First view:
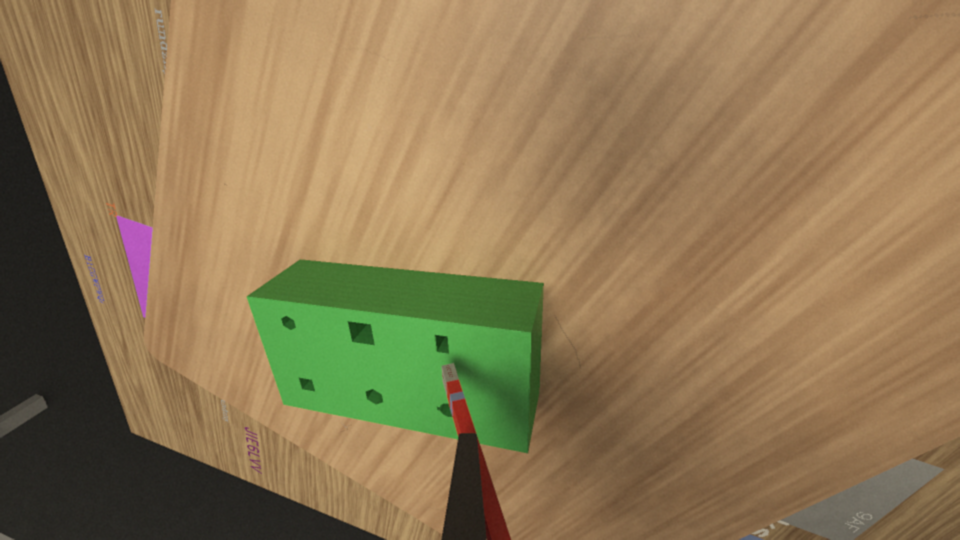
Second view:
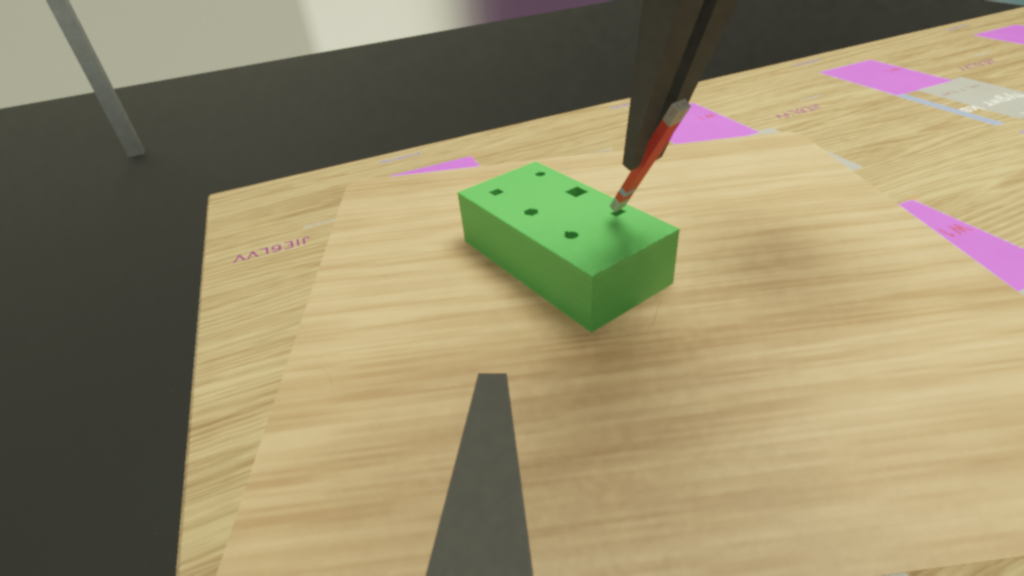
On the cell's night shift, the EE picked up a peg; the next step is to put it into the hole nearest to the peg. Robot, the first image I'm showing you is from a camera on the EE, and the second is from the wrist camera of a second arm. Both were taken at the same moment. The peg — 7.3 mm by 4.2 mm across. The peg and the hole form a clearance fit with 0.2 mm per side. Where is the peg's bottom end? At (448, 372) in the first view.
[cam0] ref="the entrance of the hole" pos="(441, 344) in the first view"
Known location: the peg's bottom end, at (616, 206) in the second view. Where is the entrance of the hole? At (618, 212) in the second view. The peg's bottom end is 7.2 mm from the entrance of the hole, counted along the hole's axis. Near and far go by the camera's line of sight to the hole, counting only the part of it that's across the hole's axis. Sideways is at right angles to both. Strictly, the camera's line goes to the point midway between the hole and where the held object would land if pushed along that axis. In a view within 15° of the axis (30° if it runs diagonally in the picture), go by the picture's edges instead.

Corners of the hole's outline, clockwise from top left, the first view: (434, 335), (447, 336), (448, 354), (436, 352)

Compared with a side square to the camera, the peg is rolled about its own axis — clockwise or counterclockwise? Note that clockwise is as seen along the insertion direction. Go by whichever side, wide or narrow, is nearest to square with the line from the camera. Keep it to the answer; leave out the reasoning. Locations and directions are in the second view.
Clockwise
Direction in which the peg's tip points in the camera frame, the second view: [-0.19, 0.44, 0.88]
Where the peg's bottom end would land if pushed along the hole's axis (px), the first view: (454, 358)
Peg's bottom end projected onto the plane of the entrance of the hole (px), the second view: (616, 219)
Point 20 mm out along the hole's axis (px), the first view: (420, 383)
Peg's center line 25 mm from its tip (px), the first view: (465, 430)
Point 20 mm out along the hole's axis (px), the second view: (619, 177)

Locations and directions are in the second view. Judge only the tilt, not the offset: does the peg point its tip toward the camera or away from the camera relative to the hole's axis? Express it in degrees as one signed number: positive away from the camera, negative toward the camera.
24

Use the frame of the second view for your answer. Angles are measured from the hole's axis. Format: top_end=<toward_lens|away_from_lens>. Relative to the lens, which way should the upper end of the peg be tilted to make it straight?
top_end=away_from_lens
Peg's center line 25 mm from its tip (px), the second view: (636, 176)
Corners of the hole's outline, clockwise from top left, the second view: (609, 213), (620, 208), (626, 211), (616, 216)

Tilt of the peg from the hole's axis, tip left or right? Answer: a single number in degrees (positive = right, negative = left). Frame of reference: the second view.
-20

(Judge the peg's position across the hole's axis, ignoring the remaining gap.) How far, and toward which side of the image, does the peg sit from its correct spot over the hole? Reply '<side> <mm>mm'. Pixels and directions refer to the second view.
left 0.7mm

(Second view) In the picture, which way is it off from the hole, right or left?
left

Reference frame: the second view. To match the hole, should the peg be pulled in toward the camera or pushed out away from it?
Pushed out
